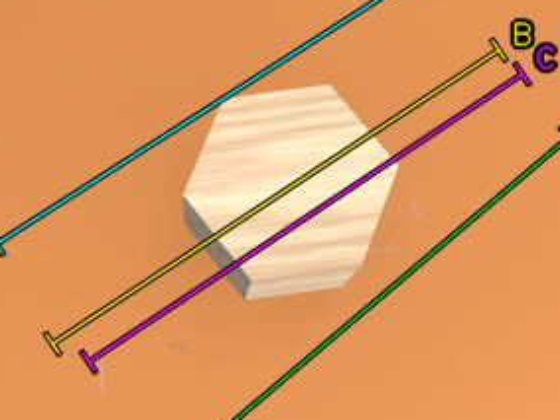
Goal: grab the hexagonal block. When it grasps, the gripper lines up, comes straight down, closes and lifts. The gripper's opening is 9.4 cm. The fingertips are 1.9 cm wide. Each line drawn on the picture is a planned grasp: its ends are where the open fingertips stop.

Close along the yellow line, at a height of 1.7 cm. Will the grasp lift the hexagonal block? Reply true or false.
true
